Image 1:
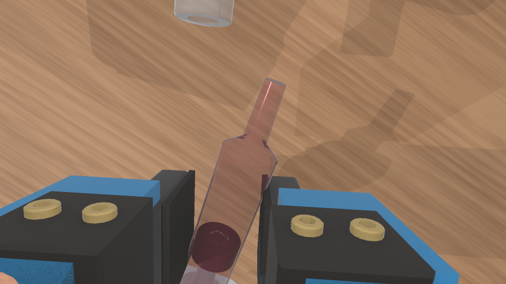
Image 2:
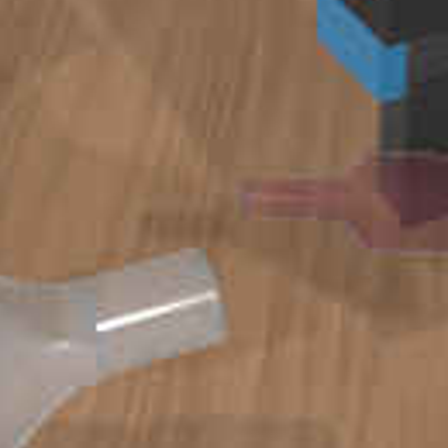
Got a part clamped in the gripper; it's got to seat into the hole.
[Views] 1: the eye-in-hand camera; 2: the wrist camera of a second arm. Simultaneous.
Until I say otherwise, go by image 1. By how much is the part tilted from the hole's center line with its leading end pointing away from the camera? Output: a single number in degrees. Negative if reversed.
-12

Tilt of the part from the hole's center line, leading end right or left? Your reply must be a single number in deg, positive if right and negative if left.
11

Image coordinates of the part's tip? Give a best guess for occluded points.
x=275, y=81

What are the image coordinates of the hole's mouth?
x=203, y=20

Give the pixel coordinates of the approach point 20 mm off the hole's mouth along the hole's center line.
x=194, y=119

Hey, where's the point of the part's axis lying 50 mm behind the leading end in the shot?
x=211, y=257

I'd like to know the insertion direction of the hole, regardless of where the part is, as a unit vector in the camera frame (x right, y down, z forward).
[0.12, -0.97, -0.19]

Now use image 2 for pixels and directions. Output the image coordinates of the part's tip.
x=243, y=196

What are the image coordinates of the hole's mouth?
x=210, y=293

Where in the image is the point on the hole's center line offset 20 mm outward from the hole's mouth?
x=364, y=250

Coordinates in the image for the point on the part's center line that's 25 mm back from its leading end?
x=424, y=203

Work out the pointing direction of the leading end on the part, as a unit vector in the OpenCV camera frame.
[-0.97, 0.01, -0.25]

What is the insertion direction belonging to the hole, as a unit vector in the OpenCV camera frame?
[-0.93, 0.29, -0.24]

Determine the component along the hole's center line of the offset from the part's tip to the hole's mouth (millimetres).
10.2 mm

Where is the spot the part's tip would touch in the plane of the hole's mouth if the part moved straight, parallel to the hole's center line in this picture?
x=168, y=216

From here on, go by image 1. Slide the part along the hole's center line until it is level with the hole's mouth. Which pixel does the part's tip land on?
x=283, y=31
